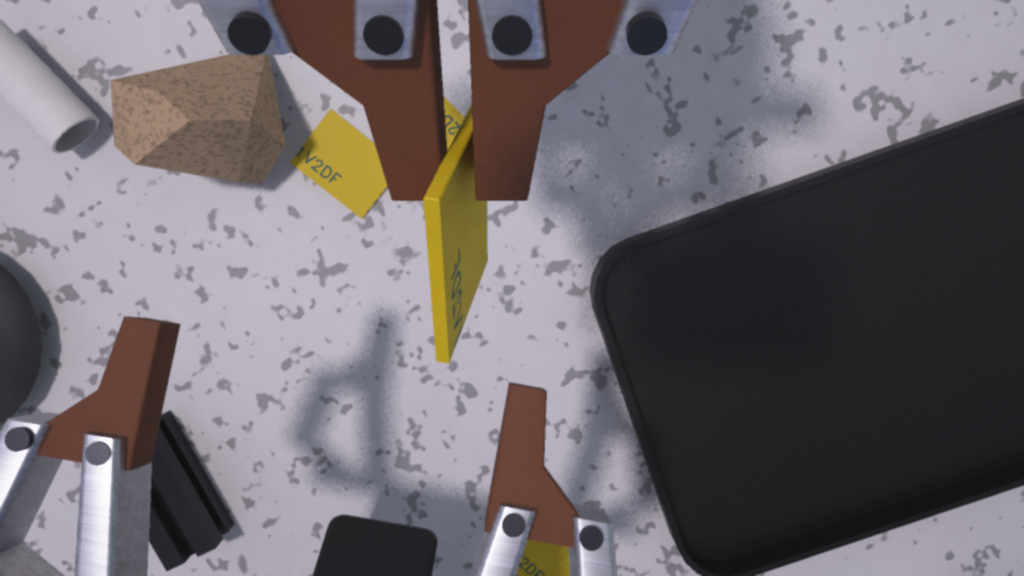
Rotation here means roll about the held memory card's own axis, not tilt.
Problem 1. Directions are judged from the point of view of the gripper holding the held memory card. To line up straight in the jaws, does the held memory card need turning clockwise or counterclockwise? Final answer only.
counterclockwise

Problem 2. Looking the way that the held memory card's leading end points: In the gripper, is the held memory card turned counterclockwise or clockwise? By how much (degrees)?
clockwise, 13.1 degrees

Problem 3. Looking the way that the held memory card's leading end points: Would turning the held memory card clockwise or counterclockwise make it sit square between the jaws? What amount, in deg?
counterclockwise, 13.1 degrees
